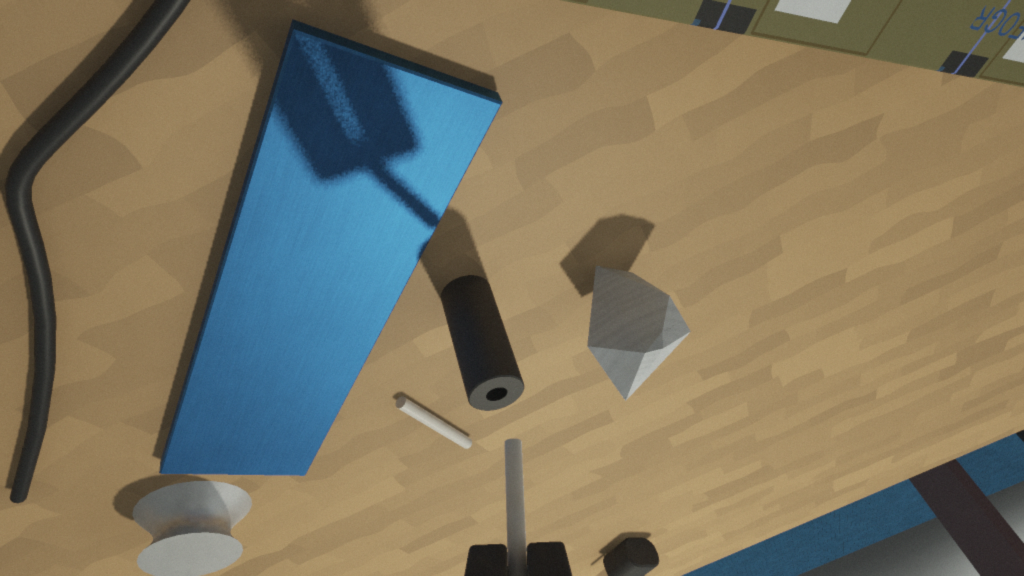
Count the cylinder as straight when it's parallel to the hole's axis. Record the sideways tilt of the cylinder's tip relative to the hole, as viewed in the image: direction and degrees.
Right, 13.9°

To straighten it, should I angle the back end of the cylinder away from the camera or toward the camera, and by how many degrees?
Toward the camera, 3.1 degrees

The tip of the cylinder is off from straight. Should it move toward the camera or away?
away
